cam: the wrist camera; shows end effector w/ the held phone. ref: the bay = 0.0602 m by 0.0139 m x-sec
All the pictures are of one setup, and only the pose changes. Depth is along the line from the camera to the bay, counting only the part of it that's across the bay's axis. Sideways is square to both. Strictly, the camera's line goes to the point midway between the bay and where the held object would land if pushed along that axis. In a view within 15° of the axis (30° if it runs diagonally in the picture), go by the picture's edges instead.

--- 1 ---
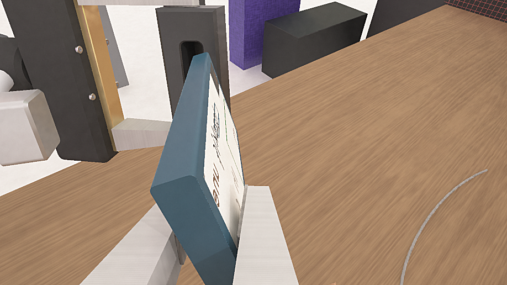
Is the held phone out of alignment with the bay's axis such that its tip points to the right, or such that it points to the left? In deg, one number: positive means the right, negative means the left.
-10
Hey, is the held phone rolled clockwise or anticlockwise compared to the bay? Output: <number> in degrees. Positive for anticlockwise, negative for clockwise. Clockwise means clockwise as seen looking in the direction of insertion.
+15
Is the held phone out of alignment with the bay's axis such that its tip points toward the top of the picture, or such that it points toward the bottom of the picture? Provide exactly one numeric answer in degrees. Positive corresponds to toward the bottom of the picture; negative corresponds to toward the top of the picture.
0
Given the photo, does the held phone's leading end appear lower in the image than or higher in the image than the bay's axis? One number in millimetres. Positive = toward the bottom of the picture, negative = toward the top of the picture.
+0.1
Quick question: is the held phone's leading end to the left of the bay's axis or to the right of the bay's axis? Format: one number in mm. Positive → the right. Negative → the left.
+17.5
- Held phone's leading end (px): (216, 97)
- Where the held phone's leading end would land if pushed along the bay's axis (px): (221, 88)
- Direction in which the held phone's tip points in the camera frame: [-0.16, -0.43, 0.89]

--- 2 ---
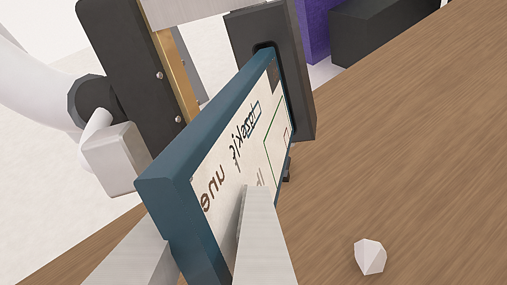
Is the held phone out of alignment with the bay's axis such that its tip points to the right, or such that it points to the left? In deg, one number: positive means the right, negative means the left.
0
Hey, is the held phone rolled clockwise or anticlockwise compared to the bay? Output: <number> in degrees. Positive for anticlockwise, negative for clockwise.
0
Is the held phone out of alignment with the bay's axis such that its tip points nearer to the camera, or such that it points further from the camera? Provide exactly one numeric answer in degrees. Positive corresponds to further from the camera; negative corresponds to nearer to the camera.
0
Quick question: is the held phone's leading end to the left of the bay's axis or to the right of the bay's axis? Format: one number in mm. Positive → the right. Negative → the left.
+1.0
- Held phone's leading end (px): (277, 93)
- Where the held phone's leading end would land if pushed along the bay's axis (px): (277, 92)
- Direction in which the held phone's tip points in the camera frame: [0.20, -0.45, 0.87]

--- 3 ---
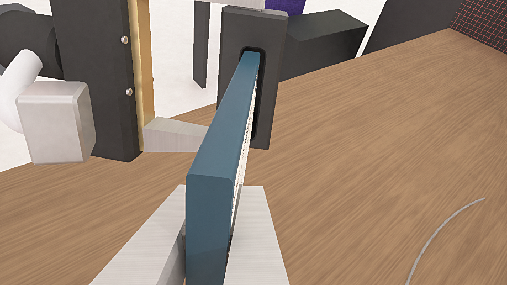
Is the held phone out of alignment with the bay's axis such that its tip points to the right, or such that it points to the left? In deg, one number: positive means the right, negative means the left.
0
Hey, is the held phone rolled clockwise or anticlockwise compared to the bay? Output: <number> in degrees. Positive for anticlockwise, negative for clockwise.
0
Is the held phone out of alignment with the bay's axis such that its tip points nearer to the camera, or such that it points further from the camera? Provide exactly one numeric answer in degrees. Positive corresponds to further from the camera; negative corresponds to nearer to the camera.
0
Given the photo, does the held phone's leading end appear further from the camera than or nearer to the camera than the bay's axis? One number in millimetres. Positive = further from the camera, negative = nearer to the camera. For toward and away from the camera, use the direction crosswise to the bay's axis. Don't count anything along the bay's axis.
-0.5
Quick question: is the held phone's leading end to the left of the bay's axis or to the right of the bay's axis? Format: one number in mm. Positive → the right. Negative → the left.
-0.7
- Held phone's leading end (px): (247, 96)
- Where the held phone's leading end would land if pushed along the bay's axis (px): (247, 96)
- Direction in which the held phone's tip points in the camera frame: [0.03, -0.43, 0.90]

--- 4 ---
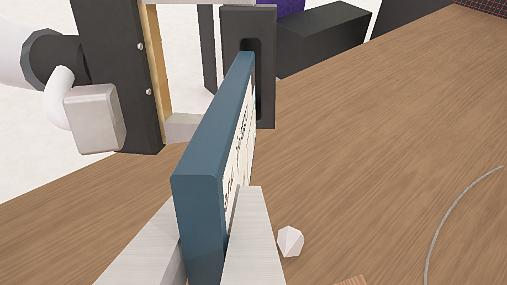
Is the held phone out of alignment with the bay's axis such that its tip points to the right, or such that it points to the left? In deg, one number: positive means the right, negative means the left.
0
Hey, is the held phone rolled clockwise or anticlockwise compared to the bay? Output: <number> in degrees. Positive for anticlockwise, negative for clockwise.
0
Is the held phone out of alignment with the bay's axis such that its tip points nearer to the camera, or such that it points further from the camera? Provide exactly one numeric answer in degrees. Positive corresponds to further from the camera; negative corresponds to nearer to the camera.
0
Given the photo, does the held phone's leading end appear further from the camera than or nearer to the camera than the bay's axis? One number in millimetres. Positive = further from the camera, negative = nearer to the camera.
0.0
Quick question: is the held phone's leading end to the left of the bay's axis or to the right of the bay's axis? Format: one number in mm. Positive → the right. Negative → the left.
0.0
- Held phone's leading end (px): (247, 96)
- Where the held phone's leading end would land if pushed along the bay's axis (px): (251, 82)
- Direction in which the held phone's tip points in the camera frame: [0.03, -0.43, 0.90]

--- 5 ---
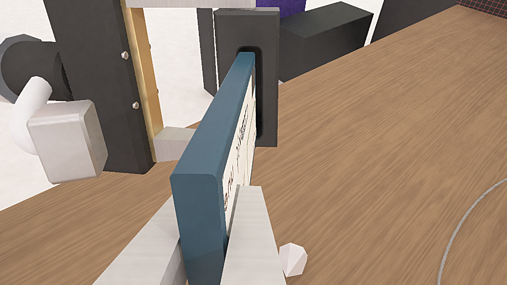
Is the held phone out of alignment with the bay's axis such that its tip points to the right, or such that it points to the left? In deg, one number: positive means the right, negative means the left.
0
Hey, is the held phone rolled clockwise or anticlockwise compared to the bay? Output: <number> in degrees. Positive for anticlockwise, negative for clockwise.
0
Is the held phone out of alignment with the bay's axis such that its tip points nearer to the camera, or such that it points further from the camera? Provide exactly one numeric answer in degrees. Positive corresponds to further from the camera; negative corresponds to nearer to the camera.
0
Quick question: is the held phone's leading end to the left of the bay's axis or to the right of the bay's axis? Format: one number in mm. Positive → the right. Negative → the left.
-1.4
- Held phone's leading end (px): (248, 97)
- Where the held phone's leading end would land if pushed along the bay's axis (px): (248, 96)
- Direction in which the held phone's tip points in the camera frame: [0.03, -0.43, 0.90]

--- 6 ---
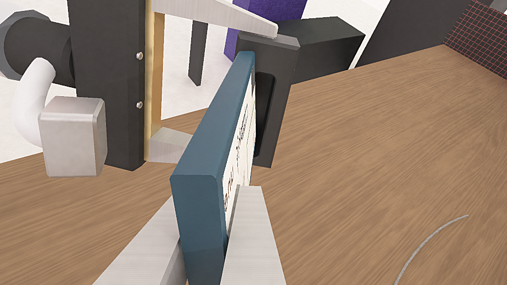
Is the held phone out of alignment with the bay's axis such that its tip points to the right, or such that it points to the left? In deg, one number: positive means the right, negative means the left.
0
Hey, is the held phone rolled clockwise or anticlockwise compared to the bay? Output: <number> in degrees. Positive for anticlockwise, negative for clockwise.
+11
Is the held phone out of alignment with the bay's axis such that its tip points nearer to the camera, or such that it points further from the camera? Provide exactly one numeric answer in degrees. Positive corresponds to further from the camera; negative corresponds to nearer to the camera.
0
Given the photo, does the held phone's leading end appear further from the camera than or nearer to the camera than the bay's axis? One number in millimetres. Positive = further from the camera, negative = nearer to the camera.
-14.6
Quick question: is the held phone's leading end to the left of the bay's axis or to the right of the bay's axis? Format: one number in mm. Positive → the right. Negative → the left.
-7.7
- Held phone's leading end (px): (247, 96)
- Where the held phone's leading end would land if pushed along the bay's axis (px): (248, 95)
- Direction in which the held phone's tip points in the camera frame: [0.03, -0.43, 0.90]

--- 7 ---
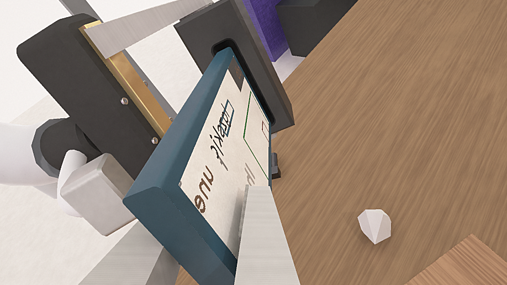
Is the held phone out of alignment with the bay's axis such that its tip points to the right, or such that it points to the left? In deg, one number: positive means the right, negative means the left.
0
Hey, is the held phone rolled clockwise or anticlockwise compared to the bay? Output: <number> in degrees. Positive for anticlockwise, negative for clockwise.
0
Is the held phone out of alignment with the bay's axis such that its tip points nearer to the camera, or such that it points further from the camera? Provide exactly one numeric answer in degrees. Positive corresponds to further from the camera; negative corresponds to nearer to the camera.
0
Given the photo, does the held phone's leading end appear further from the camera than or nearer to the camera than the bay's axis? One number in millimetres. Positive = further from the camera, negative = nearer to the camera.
+1.8
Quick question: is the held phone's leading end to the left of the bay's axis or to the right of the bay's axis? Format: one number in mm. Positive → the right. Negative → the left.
+0.4
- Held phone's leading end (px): (245, 91)
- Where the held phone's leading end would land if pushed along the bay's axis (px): (245, 90)
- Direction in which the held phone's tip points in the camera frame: [0.01, -0.47, 0.88]

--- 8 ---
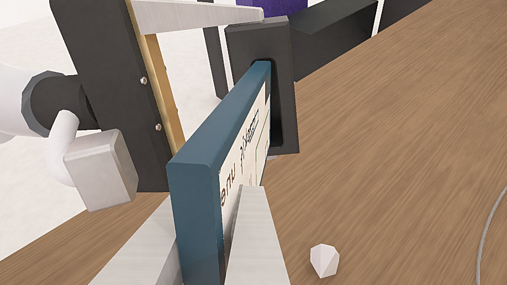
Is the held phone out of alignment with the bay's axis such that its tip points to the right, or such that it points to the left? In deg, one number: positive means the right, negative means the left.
+5
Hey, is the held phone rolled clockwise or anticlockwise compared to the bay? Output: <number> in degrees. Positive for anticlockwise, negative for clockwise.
-7
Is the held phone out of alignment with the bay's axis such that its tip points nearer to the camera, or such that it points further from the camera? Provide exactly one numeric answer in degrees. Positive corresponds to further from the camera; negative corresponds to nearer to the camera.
+3
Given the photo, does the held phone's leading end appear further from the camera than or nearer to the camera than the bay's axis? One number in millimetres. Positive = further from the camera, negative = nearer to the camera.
-1.3
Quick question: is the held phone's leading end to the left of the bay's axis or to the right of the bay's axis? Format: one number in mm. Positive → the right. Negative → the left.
-3.5
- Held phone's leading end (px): (262, 105)
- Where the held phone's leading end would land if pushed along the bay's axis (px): (263, 104)
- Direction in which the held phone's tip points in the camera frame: [0.11, -0.38, 0.92]
